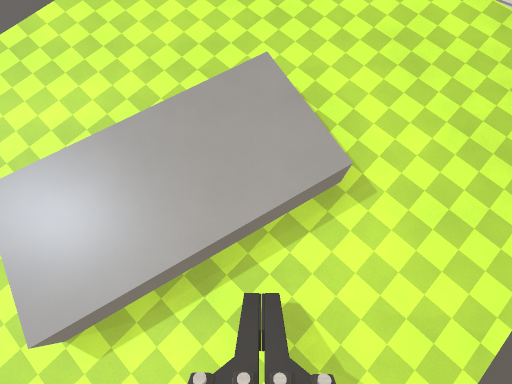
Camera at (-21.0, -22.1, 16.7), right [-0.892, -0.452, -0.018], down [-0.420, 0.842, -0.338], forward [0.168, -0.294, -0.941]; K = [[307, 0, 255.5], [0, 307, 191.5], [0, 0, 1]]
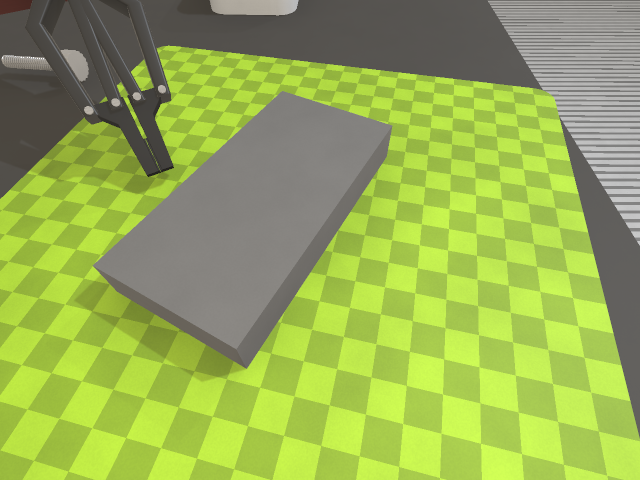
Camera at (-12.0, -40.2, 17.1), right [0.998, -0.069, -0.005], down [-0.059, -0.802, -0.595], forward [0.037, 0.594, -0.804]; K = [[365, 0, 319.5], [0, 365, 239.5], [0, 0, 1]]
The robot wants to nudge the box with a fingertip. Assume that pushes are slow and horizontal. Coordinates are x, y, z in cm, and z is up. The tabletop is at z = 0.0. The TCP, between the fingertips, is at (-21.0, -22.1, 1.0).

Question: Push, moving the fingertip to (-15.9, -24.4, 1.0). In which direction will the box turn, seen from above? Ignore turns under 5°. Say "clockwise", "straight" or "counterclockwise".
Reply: straight

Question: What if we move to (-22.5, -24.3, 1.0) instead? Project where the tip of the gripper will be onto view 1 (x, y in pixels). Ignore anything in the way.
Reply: (308, 275)

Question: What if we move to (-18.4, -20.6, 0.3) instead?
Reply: (202, 305)
